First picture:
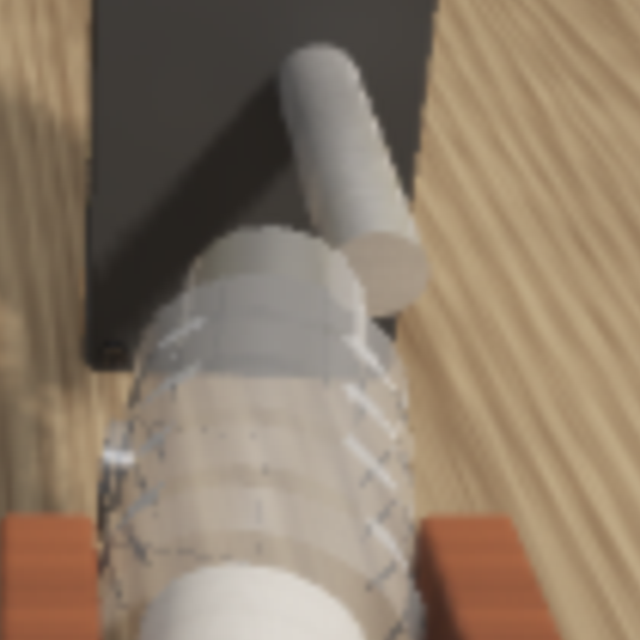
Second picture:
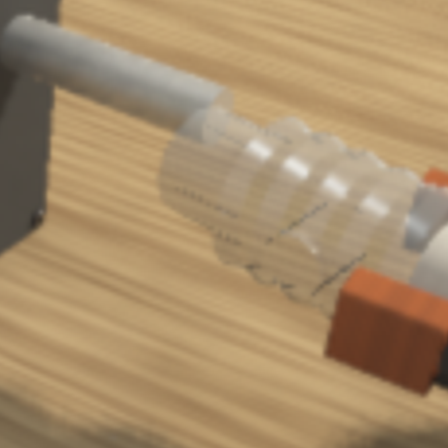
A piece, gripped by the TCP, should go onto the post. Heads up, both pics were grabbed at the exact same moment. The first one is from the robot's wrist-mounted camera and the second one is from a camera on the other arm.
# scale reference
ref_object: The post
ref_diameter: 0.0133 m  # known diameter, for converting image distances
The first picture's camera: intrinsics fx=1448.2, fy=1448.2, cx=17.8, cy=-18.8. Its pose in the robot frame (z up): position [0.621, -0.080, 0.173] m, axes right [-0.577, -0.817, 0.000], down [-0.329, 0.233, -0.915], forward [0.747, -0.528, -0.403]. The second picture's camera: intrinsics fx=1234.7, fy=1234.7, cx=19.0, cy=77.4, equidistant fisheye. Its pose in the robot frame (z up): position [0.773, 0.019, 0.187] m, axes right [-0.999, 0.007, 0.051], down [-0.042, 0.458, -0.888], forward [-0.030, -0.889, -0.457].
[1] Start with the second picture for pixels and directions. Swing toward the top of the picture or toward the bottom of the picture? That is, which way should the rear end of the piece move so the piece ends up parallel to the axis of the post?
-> Up
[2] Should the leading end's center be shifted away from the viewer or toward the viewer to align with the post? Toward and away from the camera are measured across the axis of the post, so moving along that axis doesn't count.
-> Away
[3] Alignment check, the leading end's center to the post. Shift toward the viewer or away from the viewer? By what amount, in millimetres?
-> Away, 10.0 mm
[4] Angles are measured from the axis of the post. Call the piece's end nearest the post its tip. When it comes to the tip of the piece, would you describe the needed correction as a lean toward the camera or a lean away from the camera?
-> Toward
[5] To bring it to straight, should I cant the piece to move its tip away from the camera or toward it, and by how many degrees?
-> Tip toward the camera, 7.8°
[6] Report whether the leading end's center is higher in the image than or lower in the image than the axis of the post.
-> Lower
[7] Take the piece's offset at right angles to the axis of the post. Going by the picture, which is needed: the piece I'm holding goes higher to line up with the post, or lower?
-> higher
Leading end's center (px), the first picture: [273, 301]
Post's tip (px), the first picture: [377, 274]
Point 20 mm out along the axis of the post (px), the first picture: [409, 374]
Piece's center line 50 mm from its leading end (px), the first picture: [255, 594]
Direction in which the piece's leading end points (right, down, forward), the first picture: [0.19, -0.38, 0.90]
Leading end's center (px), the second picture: [193, 157]
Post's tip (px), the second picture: [218, 117]
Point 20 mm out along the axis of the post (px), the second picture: [301, 149]
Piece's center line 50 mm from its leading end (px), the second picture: [398, 260]
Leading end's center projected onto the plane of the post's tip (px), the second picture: [184, 154]
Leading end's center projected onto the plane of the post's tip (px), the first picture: [271, 291]
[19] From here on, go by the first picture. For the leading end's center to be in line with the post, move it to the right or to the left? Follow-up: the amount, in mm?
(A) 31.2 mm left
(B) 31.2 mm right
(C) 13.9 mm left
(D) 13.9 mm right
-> D
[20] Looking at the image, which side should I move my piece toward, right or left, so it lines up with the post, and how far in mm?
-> Right, 13.9 mm
